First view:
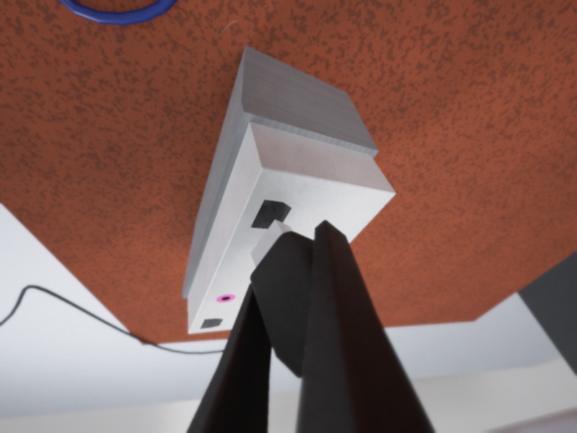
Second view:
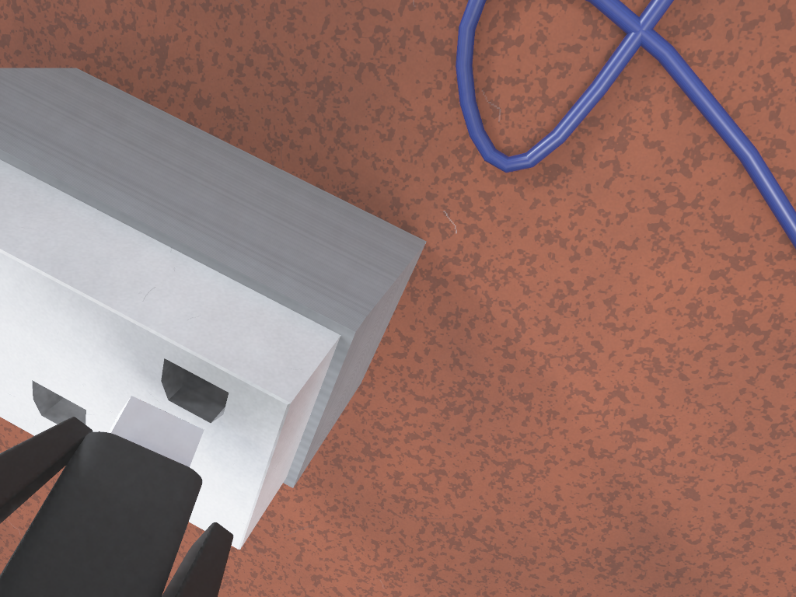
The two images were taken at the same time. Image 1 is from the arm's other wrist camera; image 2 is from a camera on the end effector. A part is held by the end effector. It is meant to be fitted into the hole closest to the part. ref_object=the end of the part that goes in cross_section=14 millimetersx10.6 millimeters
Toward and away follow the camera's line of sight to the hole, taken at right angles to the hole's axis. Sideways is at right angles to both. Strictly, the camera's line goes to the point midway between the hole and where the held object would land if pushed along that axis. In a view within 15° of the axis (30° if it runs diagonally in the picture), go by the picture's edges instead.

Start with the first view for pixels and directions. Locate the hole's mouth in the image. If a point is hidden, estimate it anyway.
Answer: (271, 215)
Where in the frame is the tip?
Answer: (275, 241)
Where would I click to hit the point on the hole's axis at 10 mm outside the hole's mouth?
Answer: (278, 238)
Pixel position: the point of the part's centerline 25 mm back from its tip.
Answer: (305, 300)
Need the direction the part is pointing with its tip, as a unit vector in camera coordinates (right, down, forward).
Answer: [-0.36, -0.54, 0.76]
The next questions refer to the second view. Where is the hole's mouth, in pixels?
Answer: (192, 394)
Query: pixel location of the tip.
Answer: (157, 427)
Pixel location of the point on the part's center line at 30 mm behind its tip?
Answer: (79, 590)
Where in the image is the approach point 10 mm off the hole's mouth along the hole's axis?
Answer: (160, 427)
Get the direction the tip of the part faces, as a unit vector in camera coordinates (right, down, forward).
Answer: [0.04, -0.60, 0.80]
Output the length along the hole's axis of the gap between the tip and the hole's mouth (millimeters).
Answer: 11 mm
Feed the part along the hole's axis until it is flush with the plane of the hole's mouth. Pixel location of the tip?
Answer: (193, 390)
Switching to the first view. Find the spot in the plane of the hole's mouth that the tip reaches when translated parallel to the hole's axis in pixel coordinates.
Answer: (268, 215)
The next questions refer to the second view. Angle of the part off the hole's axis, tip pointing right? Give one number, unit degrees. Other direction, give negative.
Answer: -16.0
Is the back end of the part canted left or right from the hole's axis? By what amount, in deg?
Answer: right, 16.0°
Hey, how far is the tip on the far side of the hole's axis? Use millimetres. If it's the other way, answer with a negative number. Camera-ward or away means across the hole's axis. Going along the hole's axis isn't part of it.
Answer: -1
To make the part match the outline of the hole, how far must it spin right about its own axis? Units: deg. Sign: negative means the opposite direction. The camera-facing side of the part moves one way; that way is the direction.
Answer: -18.0
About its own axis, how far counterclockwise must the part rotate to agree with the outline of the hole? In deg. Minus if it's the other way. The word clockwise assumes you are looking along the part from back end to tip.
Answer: 18.0
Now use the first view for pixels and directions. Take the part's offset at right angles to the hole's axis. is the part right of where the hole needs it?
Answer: no
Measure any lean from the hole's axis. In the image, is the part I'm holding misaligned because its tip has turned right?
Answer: No
